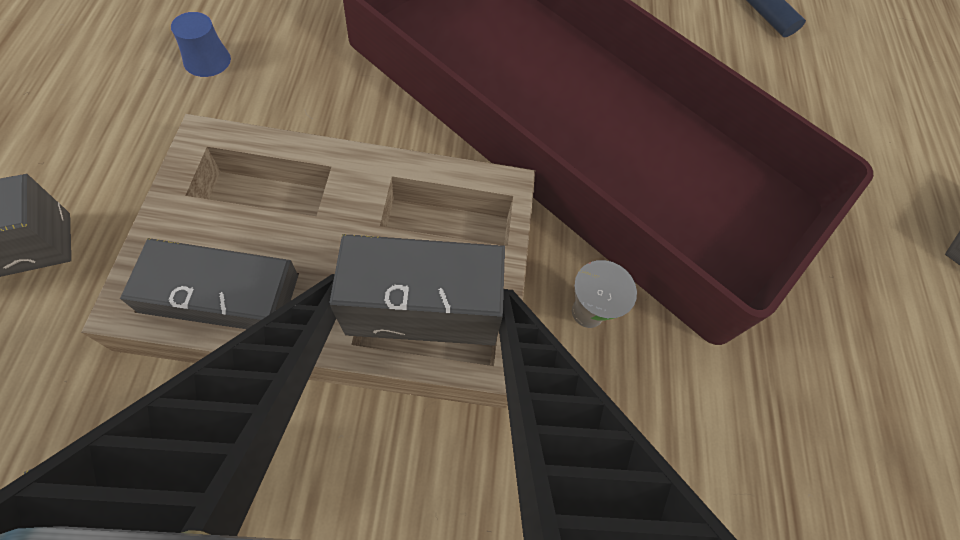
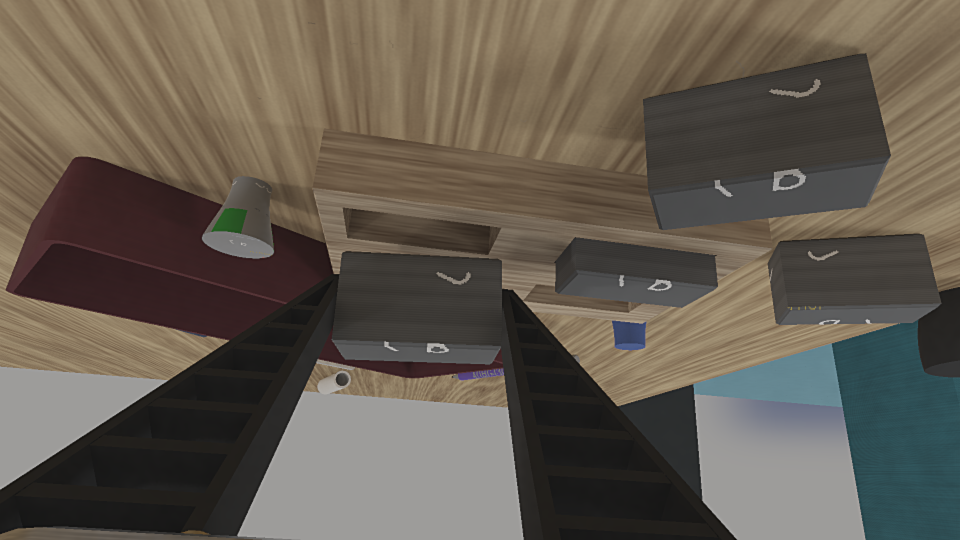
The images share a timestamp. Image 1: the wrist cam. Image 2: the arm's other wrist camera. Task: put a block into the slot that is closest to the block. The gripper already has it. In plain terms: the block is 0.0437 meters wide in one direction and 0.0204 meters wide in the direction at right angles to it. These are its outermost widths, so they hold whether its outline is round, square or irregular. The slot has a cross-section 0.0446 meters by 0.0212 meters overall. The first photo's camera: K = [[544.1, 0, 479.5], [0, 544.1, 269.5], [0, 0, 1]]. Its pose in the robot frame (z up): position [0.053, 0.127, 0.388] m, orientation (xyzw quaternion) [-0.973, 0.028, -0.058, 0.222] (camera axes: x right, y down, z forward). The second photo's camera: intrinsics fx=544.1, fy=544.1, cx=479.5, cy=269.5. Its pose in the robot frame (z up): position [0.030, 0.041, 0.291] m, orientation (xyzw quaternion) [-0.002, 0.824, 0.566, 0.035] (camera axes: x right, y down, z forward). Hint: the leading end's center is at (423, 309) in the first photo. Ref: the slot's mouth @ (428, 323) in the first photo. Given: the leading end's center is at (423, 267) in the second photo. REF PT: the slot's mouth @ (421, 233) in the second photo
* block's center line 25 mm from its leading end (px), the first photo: (420, 274)
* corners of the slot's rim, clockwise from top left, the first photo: (366, 283), (501, 303), (493, 366), (351, 345)
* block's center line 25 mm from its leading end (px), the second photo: (418, 351)
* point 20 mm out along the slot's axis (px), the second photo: (414, 296)
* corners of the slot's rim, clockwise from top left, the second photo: (342, 207), (501, 227), (488, 255), (347, 238)
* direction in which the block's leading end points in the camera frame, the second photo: [0.02, -0.93, 0.36]
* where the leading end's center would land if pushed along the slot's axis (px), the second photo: (426, 234)
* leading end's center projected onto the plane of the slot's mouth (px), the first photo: (423, 321)
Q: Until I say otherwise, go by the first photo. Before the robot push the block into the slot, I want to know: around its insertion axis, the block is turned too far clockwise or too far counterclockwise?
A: Too far counterclockwise
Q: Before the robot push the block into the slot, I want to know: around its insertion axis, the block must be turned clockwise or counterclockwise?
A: Clockwise
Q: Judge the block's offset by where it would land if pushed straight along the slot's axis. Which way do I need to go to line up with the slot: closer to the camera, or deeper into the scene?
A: Closer to the camera.
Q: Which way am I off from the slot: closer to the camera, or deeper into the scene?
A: Deeper into the scene.
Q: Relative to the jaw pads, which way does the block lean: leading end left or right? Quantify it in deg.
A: right, 2.5°
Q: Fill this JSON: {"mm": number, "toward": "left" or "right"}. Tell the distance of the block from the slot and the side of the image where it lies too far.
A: {"mm": 2, "toward": "left"}
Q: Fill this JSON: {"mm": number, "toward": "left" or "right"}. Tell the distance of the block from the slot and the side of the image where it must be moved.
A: {"mm": 2, "toward": "right"}
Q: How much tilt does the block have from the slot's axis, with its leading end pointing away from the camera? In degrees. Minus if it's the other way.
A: 0.5
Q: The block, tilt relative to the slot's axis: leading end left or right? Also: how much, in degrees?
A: right, 2.6°
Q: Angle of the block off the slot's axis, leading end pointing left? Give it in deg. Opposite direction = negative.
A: -2.6
